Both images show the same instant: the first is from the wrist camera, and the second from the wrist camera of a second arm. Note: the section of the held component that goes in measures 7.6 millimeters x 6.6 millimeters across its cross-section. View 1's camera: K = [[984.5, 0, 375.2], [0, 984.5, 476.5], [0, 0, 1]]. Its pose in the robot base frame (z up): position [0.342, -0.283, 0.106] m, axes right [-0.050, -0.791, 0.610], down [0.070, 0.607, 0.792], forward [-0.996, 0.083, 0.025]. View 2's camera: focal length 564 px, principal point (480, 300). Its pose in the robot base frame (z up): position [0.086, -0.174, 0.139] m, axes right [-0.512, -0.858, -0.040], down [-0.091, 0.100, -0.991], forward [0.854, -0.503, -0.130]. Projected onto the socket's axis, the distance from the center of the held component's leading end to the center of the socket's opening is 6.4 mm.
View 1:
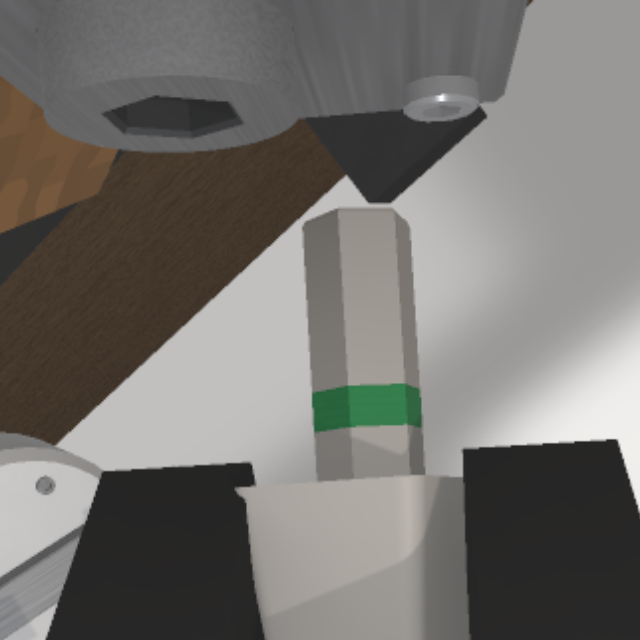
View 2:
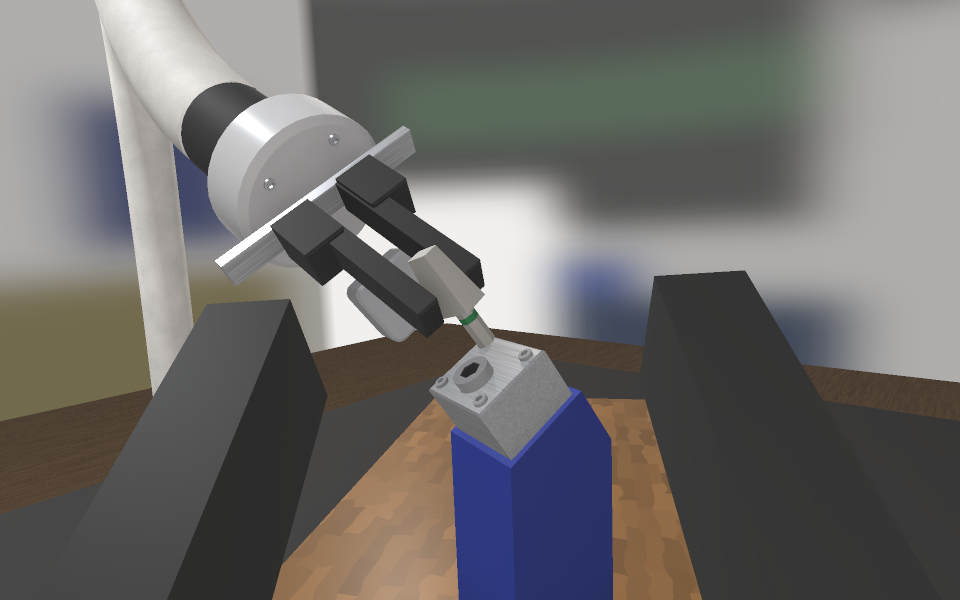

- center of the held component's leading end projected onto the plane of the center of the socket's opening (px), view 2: (495, 354)
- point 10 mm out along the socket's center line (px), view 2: (456, 351)
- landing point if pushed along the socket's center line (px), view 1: (350, 128)
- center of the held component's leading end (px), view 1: (356, 221)
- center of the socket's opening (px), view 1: (175, 118)
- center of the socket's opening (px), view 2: (469, 369)
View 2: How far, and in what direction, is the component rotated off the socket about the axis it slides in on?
15 degrees counterclockwise
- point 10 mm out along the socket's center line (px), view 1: (187, 276)
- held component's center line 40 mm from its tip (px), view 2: (427, 262)
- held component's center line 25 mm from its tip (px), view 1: (378, 582)
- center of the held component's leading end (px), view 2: (487, 342)
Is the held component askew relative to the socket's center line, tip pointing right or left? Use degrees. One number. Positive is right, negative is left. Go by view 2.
2
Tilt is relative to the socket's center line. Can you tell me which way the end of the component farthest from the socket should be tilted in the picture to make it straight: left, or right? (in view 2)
Right
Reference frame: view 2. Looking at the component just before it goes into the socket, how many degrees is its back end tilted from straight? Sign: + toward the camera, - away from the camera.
-5°
